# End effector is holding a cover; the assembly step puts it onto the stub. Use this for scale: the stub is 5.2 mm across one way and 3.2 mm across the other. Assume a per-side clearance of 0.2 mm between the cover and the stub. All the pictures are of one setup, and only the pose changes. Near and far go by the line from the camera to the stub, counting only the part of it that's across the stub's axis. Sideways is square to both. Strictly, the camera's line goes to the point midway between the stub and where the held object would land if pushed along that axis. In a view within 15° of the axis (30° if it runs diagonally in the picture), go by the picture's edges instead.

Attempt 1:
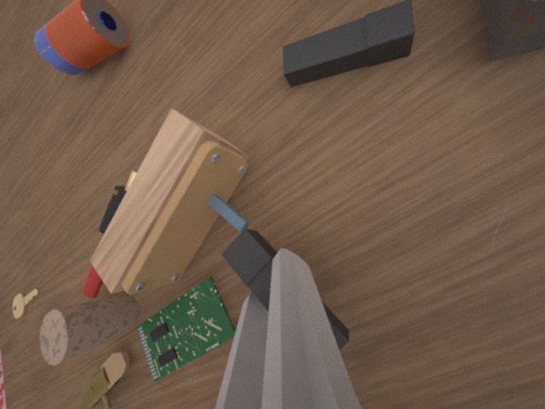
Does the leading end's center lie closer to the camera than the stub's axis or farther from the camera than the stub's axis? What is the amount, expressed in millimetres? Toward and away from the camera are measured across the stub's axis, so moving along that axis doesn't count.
Closer, 1 mm

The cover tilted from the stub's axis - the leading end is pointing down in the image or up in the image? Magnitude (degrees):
Up, 6°

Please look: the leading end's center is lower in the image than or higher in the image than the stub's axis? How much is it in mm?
Lower, 6 mm
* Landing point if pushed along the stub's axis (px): (235,238)
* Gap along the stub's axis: 3 mm

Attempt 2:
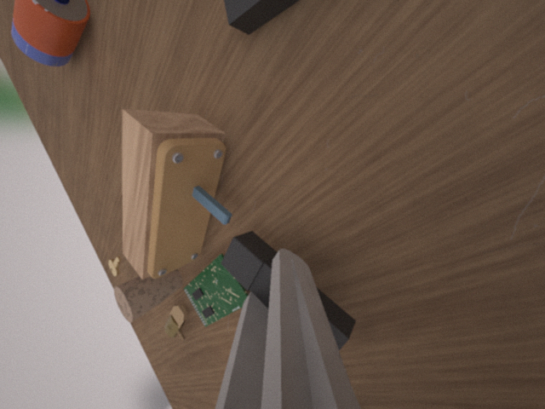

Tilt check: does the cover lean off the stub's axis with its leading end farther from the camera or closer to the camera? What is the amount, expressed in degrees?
0°

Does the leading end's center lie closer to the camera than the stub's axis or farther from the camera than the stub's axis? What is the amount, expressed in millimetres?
Farther, 4 mm

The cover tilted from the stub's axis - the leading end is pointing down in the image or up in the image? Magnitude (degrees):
0°

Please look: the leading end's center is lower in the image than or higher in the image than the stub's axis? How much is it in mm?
Lower, 6 mm
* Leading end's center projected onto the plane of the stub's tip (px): (222,233)
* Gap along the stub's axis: 9 mm

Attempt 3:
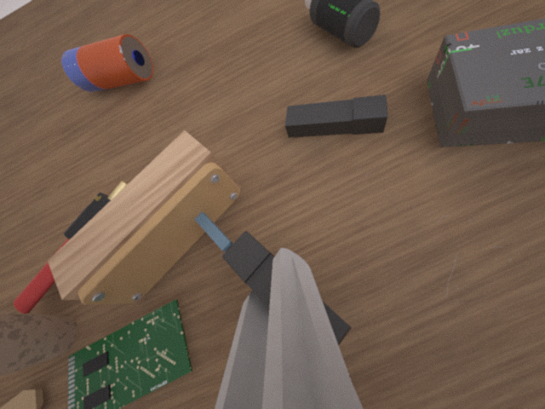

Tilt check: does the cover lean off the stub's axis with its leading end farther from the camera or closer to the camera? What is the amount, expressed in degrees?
Farther, 9°

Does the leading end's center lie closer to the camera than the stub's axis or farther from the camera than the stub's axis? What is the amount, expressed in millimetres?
0 mm

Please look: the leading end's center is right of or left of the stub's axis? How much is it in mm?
Right, 4 mm
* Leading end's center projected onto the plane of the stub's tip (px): (235,242)
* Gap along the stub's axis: 4 mm

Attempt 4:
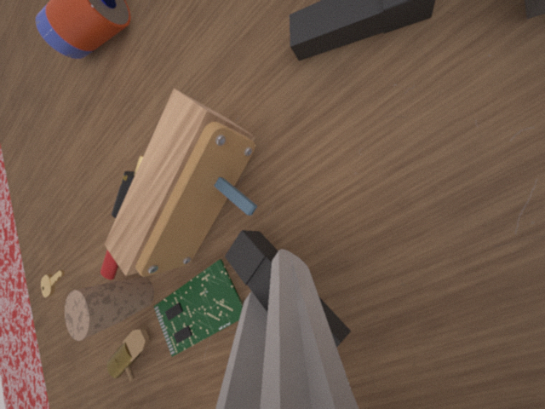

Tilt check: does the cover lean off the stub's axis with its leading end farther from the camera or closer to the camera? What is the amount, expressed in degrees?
Farther, 10°

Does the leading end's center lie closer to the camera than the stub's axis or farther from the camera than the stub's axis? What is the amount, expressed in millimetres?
Farther, 7 mm

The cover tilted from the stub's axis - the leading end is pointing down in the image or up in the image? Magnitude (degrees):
Up, 5°

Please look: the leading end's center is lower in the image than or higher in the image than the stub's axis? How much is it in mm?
Lower, 13 mm
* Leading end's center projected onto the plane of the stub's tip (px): (237,238)
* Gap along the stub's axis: 3 mm

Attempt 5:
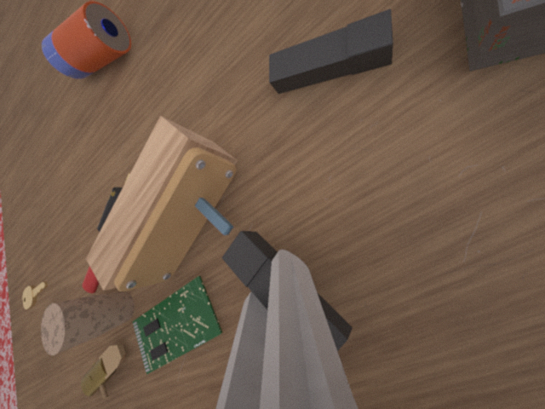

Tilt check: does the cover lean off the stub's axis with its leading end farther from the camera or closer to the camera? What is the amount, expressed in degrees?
Farther, 1°

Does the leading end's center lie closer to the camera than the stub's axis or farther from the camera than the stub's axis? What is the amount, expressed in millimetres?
Closer, 2 mm

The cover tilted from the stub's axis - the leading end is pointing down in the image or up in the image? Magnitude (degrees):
Up, 2°

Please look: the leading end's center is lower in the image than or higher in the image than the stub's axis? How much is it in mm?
Lower, 1 mm
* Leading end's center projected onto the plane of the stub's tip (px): (227,231)
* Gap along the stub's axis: 9 mm
